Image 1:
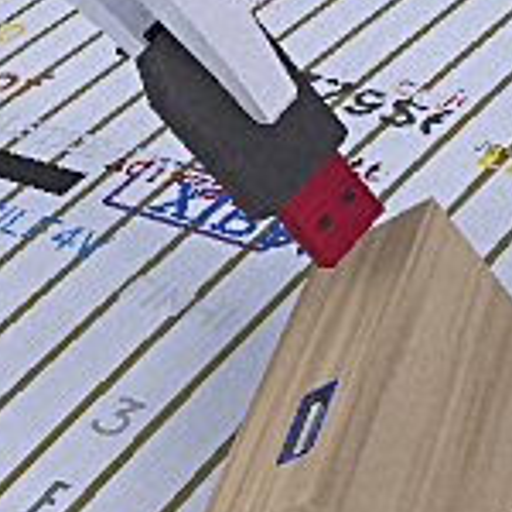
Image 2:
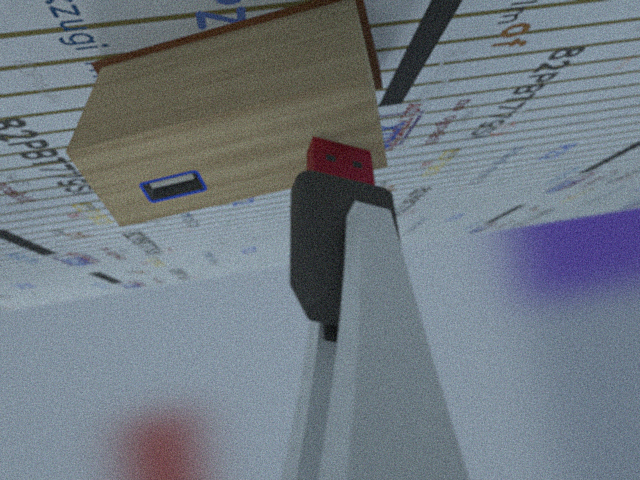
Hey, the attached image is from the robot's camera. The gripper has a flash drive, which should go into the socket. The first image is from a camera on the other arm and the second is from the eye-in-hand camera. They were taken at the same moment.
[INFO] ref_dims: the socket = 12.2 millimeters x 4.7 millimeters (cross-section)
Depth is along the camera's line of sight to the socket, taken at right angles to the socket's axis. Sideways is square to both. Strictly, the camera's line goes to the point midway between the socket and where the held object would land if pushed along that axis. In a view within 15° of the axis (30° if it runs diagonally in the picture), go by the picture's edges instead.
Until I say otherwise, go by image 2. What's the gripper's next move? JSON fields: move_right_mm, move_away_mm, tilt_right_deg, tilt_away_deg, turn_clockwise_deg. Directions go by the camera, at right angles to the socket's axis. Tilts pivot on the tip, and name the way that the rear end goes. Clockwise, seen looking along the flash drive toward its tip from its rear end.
{"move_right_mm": -32.7, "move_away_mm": 16.0, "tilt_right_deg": 0, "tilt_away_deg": 0, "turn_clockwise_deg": -34}
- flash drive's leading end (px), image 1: (352, 238)
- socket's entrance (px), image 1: (307, 422)
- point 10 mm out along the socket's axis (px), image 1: (256, 366)
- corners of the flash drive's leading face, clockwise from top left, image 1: (371, 209), (387, 209), (333, 268), (318, 268)
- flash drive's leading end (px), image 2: (338, 151)
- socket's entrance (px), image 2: (173, 186)
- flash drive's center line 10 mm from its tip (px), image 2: (341, 185)
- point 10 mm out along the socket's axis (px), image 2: (166, 219)
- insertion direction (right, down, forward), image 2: [-0.03, -0.73, 0.68]
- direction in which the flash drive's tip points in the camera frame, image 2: [-0.03, -0.73, 0.68]
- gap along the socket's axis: 3.4 mm
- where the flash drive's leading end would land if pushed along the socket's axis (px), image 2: (337, 140)
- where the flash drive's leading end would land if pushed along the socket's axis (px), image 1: (367, 256)
